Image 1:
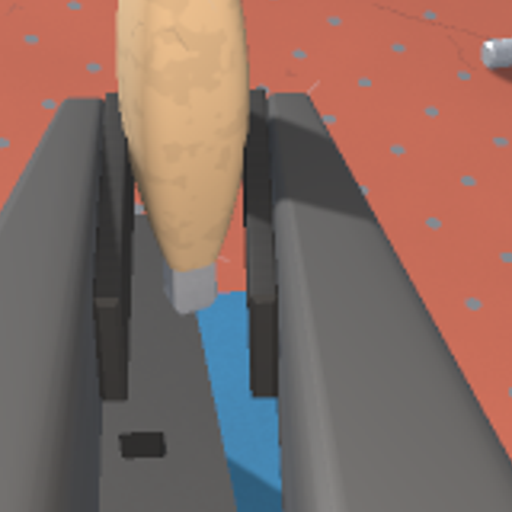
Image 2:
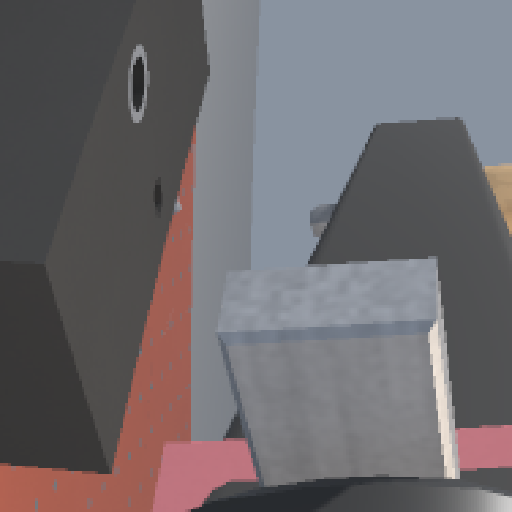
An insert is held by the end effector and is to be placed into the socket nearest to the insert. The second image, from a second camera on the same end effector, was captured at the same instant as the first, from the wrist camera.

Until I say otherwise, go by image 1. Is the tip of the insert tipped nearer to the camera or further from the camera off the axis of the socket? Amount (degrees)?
Nearer, 2°
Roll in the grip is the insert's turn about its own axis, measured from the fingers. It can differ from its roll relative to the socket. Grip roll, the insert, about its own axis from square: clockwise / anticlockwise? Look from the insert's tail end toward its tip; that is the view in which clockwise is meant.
Anticlockwise
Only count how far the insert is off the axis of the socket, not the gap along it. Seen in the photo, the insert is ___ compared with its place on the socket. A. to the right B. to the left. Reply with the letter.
A
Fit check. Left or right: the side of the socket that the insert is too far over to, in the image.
Right
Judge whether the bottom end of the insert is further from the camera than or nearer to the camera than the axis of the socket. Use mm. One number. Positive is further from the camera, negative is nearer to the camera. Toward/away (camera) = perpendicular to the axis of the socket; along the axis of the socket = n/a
0.4
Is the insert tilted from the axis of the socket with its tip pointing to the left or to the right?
Right
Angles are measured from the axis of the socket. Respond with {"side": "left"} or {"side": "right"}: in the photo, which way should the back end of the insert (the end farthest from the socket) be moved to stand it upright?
{"side": "right"}
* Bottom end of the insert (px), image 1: (191, 303)
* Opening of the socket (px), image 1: (143, 444)
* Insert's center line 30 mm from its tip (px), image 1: (182, 54)
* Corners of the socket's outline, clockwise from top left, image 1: (118, 433), (163, 431), (167, 456), (122, 458)
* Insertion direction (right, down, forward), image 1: [-0.10, 0.76, 0.65]
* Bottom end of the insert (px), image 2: (312, 223)
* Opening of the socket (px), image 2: (158, 197)
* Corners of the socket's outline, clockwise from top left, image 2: (158, 175), (162, 201), (158, 219), (153, 194)
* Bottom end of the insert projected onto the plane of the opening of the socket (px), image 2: (160, 215)
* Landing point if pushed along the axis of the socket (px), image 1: (173, 445)
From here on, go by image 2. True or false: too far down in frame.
True
